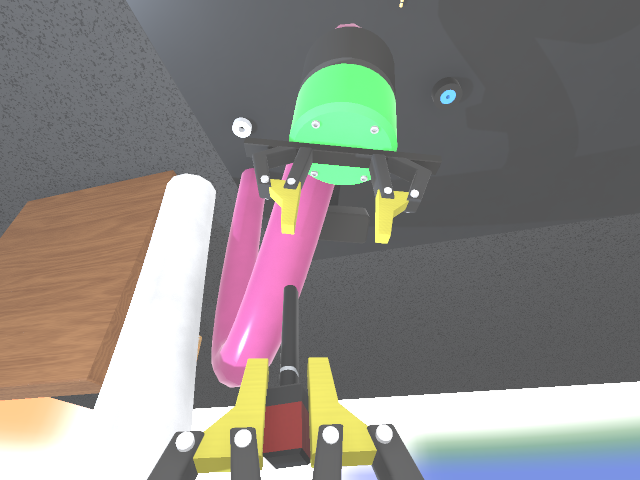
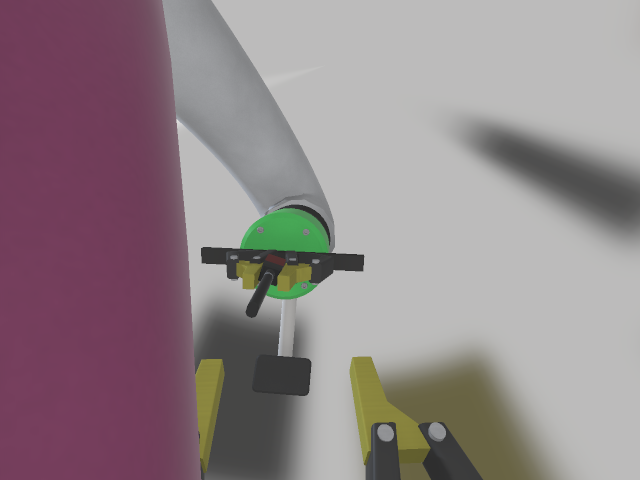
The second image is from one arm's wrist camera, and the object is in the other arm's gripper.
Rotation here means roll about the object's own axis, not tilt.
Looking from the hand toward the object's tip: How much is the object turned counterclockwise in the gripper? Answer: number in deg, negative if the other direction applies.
17
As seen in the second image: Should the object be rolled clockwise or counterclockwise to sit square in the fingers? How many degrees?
17 deg counterclockwise
